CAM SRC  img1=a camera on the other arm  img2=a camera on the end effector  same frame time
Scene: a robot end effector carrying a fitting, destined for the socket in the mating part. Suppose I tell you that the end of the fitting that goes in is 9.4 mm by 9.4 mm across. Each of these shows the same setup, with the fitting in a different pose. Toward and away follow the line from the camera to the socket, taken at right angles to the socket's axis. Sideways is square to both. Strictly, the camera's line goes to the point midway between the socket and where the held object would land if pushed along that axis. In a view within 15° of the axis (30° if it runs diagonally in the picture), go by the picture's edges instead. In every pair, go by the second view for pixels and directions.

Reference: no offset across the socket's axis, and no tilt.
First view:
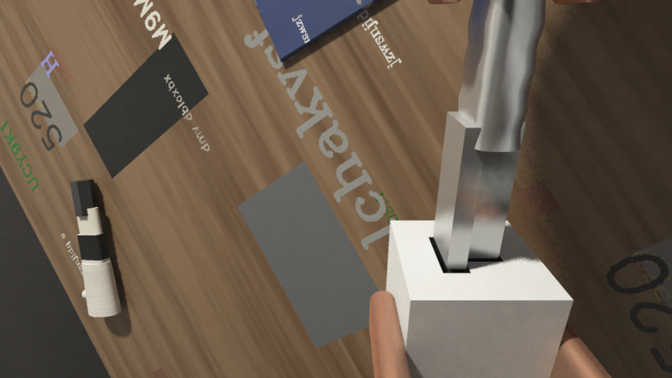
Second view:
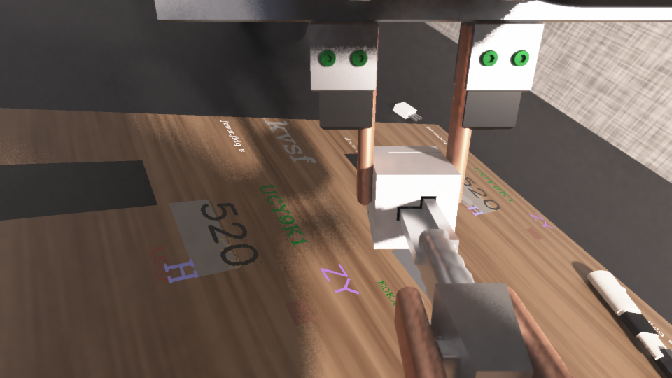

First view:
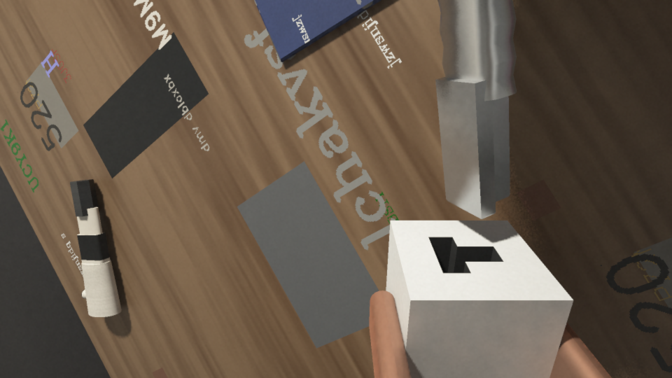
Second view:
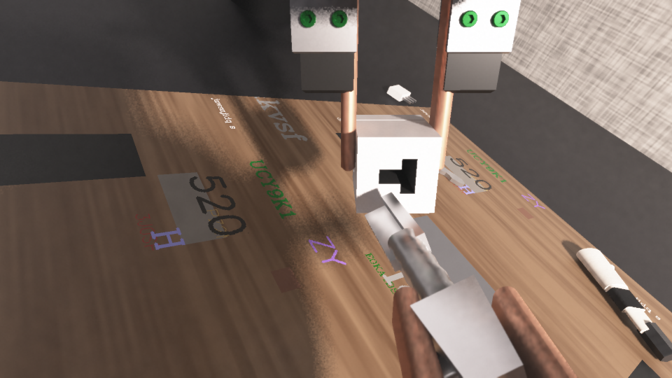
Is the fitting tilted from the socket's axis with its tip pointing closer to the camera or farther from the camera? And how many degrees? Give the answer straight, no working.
4° closer
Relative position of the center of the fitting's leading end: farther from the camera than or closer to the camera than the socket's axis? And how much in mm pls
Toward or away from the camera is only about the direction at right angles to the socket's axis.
6.3 mm farther
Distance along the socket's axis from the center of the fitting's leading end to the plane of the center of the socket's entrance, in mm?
5.7 mm

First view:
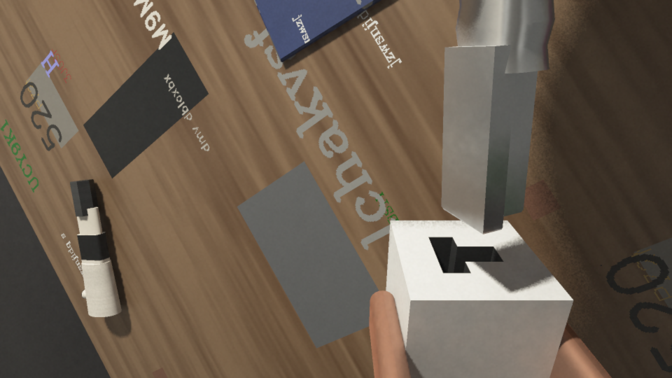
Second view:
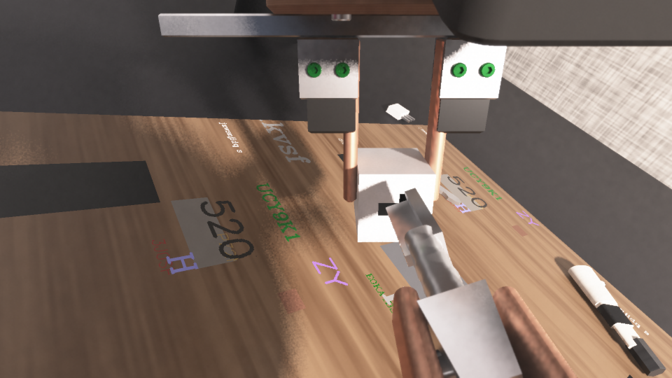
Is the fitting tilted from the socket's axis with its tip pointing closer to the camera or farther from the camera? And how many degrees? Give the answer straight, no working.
5° closer
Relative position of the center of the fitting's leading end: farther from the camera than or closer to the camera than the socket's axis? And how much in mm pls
5.5 mm closer
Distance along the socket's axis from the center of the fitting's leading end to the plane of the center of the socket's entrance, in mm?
10.8 mm
